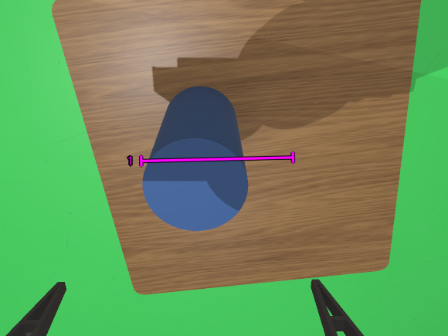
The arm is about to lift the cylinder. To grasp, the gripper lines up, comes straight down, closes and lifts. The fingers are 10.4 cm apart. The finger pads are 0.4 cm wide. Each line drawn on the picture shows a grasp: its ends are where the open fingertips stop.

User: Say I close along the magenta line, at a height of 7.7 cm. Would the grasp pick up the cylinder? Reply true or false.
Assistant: true
